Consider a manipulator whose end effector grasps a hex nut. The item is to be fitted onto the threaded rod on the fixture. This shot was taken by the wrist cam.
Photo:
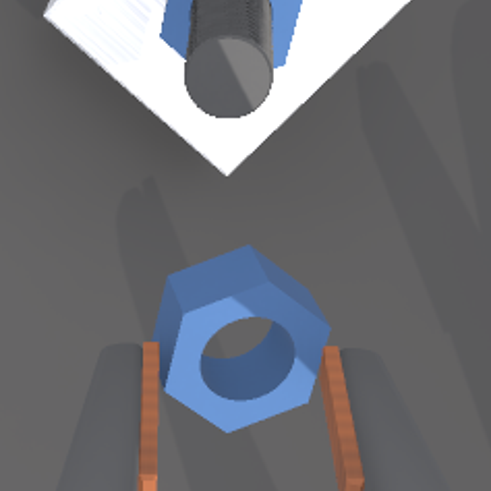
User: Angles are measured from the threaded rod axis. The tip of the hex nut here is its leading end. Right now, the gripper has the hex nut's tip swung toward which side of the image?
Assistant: Left
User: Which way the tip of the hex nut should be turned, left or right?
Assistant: It should be turned to the right.
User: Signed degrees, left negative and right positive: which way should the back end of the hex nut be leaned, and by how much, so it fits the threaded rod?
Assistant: -14°
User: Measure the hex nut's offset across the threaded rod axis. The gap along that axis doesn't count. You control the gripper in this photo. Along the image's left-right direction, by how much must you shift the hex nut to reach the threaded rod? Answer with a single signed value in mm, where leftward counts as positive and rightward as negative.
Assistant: +1.1 mm
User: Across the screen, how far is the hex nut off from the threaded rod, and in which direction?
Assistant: 1.1 mm to the right
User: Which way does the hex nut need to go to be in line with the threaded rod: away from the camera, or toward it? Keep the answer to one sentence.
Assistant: It needs to go toward the camera.
